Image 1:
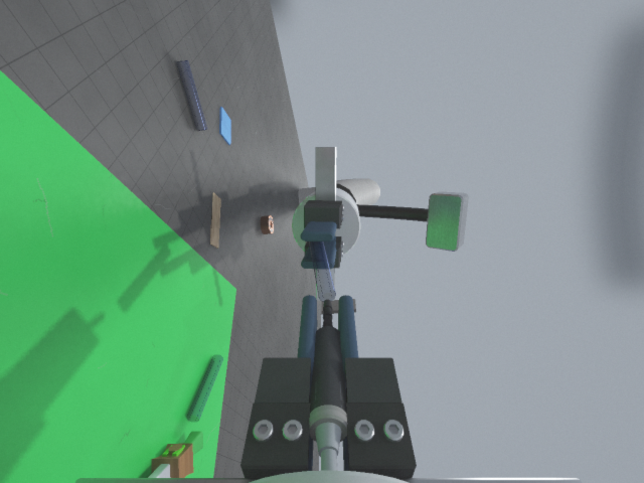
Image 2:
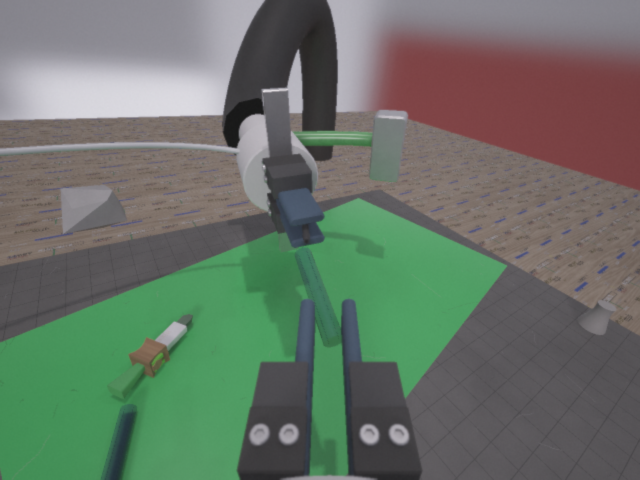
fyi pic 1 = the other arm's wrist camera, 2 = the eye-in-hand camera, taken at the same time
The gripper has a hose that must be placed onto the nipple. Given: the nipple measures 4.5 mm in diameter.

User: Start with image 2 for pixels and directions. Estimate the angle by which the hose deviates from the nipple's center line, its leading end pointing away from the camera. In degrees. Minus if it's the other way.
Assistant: -8
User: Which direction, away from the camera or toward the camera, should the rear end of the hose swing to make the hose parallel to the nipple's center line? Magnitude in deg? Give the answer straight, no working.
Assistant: Toward, 8 degrees
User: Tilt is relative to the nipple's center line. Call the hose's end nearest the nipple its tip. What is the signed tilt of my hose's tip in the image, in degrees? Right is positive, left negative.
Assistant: -11°
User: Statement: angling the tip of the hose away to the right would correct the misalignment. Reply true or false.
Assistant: true
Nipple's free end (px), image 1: (327, 302)
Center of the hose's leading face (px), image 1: (327, 296)
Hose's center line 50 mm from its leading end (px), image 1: (316, 244)
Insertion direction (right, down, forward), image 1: [0.00, 0.34, -0.94]
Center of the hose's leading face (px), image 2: (302, 253)
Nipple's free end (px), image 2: (306, 241)
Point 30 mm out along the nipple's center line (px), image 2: (309, 277)
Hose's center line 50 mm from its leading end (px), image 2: (331, 334)
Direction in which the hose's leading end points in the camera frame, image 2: [-0.30, -0.67, 0.68]
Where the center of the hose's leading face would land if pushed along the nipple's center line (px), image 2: (302, 241)
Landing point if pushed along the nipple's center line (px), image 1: (327, 307)
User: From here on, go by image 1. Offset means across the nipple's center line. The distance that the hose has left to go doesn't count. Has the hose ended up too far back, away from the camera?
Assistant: Yes
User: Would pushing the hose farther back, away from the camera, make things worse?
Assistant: Yes
